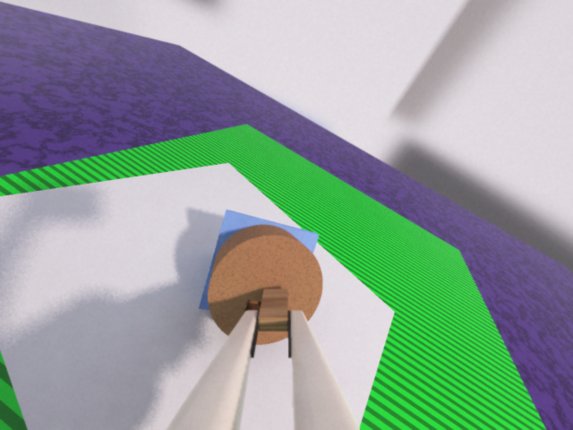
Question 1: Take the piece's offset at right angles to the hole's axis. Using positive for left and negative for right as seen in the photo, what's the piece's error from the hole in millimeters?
-13.8 mm

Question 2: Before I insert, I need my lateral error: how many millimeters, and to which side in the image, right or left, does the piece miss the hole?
13.8 mm, right

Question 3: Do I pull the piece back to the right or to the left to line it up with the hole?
left

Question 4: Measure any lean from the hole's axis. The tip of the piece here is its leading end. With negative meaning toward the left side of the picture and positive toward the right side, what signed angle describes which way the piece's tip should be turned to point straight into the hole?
-15°

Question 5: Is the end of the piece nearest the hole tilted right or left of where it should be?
right

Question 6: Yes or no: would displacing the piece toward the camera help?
No

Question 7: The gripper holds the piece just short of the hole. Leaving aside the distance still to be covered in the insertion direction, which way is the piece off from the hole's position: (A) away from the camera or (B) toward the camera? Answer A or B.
B

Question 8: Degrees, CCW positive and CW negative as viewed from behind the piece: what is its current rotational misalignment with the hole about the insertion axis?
18°

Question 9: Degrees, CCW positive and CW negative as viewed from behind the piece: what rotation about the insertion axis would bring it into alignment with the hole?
-18°

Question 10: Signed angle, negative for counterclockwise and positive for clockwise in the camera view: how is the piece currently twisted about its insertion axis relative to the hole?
-18°
